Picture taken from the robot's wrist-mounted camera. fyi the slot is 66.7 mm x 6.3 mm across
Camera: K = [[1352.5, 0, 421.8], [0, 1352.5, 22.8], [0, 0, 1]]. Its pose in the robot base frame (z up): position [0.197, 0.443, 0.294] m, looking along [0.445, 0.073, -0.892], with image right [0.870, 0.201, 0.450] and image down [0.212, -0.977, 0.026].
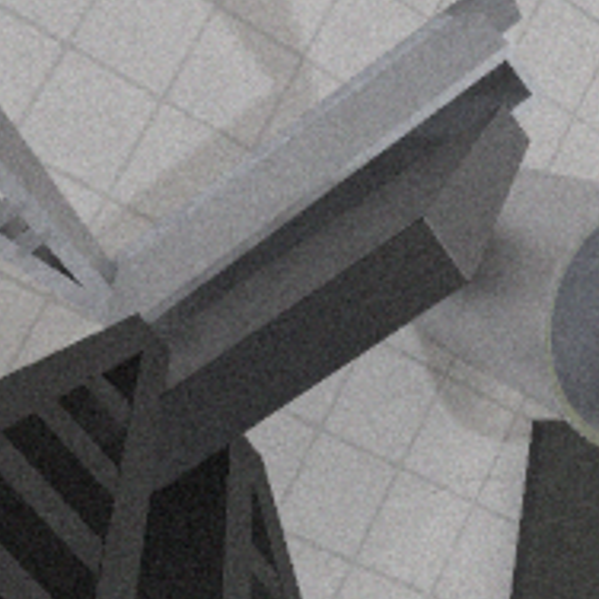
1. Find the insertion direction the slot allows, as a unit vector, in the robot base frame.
[0.29, 0.24, -0.93]
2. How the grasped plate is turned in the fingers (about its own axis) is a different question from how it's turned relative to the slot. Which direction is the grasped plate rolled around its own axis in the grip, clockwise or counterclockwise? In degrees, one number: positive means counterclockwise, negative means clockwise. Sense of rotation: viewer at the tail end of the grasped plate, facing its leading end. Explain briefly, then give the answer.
Across its leading end, its midline runs from (296, 245) to (322, 282)
Square in the fingers, that would run from (297, 245) to (322, 283)
So it's rolled about 1° counterclockwise
Answer: 1
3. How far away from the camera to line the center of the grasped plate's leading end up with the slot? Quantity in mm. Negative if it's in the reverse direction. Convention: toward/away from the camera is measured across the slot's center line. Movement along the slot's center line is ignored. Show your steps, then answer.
Leading end at (309, 264), slot at (322, 222)
Gap along the axis ≈ 8.3 mm
Pushed straight in, it lands at (307, 241)
Its miss has a component of 16.5 px away from the camera
Scale that way ≈ 6.95 px/mm
Offset = 16.5 / 6.95 = 2.4 mm
Answer: -2.4
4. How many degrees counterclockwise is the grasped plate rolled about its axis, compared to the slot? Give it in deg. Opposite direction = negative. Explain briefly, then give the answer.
Across its leading end, its midline runs from (296, 245) to (322, 282)
Matched to the slot, that would run from (296, 245) to (323, 282)
So it's rolled about 1° clockwise
Answer: -1
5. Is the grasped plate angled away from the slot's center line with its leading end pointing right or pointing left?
Right
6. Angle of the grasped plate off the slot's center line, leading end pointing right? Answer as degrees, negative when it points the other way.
14
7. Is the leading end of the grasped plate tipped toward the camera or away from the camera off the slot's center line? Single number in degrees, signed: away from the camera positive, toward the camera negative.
10
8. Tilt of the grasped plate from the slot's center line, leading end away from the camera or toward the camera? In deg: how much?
10 degrees away
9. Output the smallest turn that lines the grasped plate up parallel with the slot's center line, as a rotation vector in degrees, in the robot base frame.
[3, 16, 5]
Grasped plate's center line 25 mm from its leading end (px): (260, 315)
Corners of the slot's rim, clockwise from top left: (112, 350), (506, 59), (532, 94), (142, 383)
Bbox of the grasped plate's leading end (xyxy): [100, 102, 531, 417]
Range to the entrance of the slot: 18.7 cm
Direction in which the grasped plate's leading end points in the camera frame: [0.14, -0.06, 0.99]
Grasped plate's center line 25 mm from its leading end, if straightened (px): (318, 346)
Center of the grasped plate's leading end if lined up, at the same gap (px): (325, 244)
